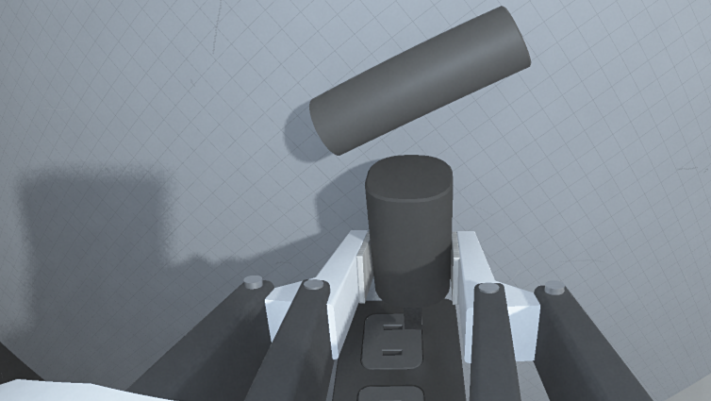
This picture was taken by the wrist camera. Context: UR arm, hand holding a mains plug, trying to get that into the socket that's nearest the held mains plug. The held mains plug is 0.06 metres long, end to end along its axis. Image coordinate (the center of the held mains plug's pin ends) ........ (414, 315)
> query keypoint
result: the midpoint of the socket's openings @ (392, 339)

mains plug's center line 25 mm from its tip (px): (412, 265)
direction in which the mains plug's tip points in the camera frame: [0.01, 0.89, 0.46]
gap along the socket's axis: 10 mm
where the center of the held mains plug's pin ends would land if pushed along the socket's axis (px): (415, 332)
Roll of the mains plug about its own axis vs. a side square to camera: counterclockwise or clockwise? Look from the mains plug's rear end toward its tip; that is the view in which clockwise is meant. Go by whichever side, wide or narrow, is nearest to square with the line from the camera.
clockwise
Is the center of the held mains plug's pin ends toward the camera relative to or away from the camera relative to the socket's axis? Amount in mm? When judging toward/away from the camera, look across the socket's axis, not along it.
3 mm away
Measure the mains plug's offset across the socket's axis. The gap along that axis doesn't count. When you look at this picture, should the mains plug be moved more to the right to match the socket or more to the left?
left
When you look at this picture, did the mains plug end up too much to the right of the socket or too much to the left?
right
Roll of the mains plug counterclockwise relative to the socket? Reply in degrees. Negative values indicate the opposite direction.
-3
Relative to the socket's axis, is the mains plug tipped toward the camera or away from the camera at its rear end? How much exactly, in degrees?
0°
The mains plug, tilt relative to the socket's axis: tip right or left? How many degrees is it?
1° left
